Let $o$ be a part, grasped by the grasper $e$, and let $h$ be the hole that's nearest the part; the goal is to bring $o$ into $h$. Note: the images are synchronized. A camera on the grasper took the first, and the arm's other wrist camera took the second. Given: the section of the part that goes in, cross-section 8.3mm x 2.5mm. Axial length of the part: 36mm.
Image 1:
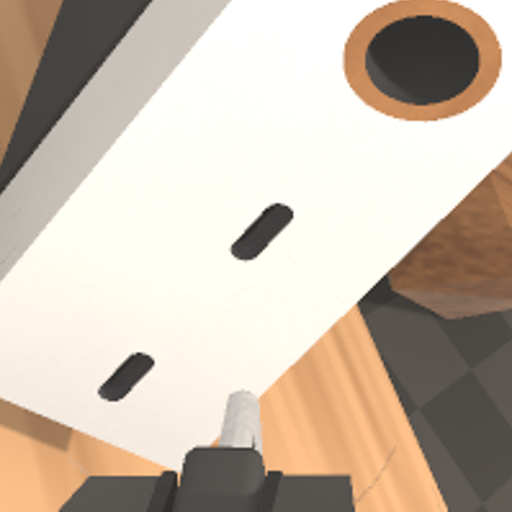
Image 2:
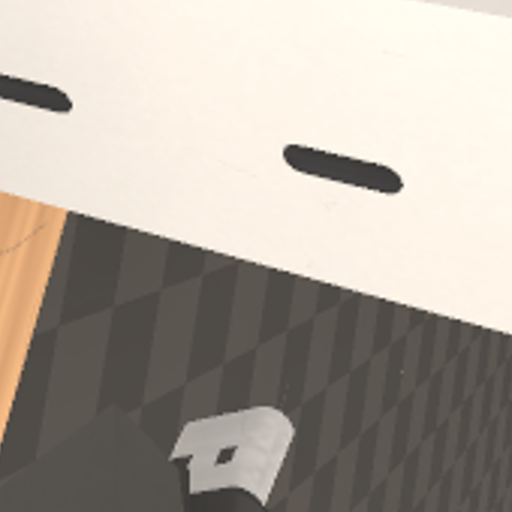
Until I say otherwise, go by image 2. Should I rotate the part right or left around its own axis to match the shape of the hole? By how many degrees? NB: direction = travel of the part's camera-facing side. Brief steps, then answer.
Across its leading end, its midline runs from (225, 411) to (252, 442)
Matched to the hole, that would run from (237, 412) to (241, 440)
So it's rolled about 36° left
Answer: 36 deg right
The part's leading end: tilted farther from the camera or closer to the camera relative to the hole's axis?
farther
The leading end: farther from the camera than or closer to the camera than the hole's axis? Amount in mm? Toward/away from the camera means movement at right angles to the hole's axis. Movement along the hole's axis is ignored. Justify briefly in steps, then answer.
Image 2: leading end at (239, 426), hole at (341, 169)
Image 1: leading end at (245, 423), hole at (261, 232)
Let g be the gap along the axis, d the offset away from image 2's camera, and s the offset to the right in image 2
s ≈ 0.3 mm
In image 2 it looks 15.8 mm out along the axis: 0.79 g + 0.61 d = 15.8
In image 1 it looks 0.6 mm across the axis (right is positive): 0.67 d + 0.74 s = 0.6
Solving: g = 19.6 mm, d = 0.6 mm
Answer: 0.6 mm farther
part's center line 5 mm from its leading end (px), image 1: (235, 481)
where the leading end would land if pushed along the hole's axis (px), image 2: (343, 175)
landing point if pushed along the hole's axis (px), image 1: (267, 234)
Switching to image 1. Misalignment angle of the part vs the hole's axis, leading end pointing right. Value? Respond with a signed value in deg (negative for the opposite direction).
+3
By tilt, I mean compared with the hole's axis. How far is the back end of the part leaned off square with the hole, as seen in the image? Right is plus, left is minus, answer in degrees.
-3°
